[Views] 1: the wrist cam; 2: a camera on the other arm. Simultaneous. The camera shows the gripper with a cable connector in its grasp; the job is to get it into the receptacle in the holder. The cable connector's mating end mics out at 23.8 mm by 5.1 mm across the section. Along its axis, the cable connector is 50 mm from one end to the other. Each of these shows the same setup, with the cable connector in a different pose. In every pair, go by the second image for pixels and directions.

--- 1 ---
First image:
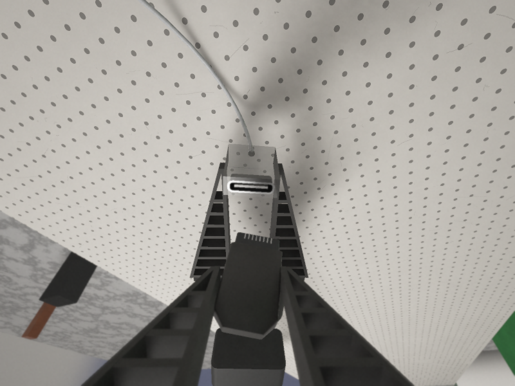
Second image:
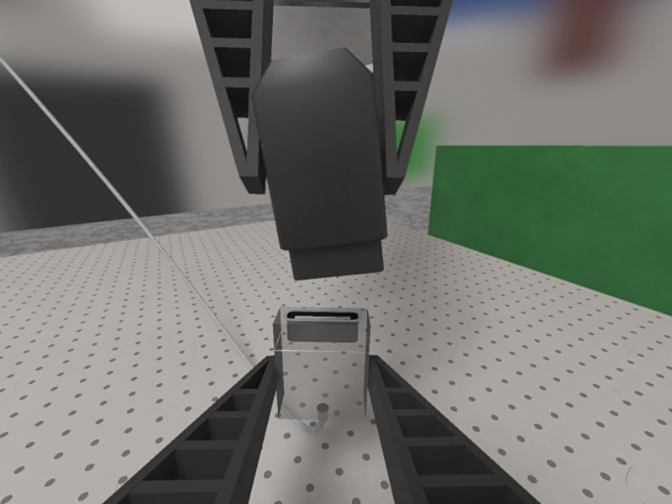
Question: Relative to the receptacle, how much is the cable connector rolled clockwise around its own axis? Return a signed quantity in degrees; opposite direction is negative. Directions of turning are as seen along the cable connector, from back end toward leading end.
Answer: +3
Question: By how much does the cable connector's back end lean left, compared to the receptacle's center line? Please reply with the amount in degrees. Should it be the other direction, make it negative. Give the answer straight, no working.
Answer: +8
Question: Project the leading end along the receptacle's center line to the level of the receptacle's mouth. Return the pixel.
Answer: (337, 345)
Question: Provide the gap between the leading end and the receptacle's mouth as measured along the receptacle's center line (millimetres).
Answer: 21.8 mm

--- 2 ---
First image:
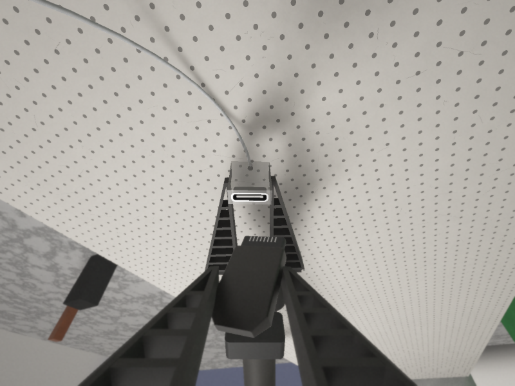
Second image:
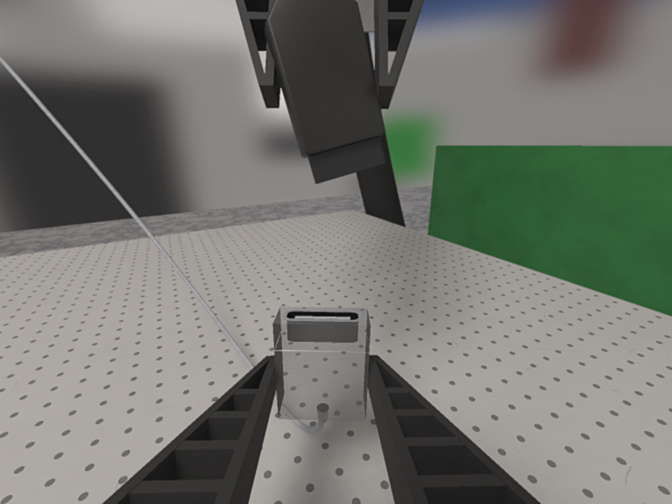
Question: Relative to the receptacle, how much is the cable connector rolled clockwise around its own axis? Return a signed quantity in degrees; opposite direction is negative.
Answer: -15
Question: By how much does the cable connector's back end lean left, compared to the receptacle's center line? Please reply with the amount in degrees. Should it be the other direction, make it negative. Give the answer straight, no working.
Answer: +16
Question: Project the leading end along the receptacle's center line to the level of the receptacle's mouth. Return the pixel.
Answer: (347, 305)
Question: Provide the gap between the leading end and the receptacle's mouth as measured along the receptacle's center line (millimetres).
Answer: 46.6 mm

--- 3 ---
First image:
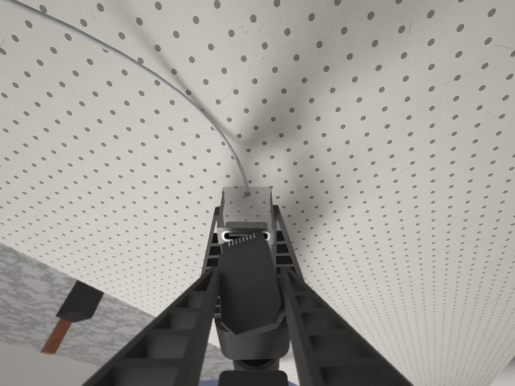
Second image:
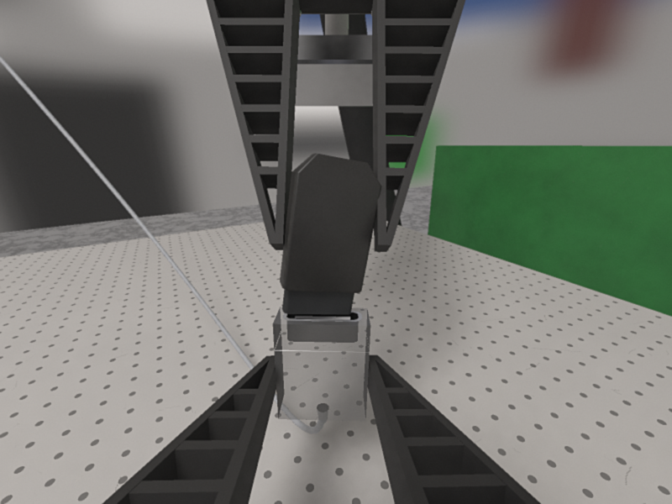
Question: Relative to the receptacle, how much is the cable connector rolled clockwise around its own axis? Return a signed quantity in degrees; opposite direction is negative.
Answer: -18
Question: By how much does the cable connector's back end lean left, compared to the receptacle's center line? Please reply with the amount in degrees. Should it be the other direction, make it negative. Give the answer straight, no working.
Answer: -8
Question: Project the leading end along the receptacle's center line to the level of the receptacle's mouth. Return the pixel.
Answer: (317, 316)
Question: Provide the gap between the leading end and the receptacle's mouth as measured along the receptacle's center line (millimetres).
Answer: 1.9 mm

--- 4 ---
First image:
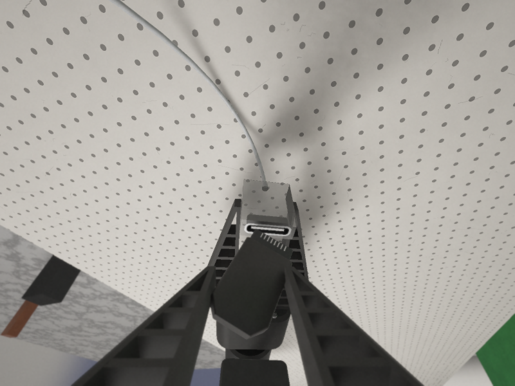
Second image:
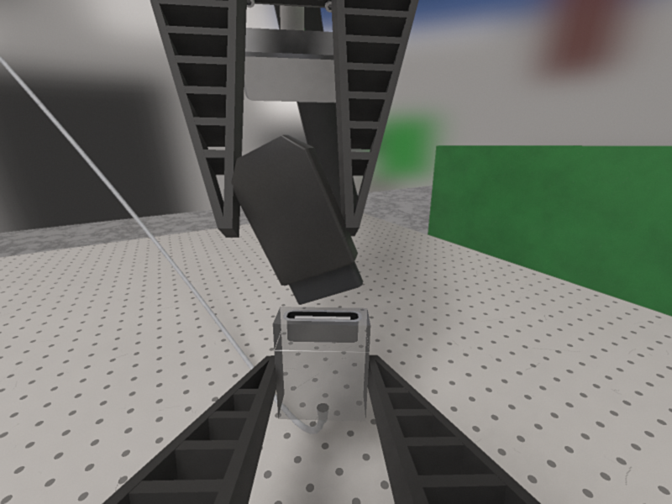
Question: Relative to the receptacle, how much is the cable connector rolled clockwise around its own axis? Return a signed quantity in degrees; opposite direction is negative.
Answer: +12
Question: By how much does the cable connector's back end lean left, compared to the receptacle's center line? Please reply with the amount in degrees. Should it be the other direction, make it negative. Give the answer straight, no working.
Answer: +24
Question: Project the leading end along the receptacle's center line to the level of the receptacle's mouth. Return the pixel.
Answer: (330, 315)
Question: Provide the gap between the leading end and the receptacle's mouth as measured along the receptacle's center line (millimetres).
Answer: 8.3 mm
